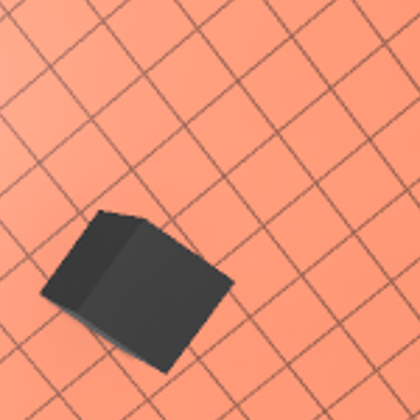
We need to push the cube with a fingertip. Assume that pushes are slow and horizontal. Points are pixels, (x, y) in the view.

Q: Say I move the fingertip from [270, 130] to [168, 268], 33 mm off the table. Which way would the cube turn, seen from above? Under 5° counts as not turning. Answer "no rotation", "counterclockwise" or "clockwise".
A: no rotation
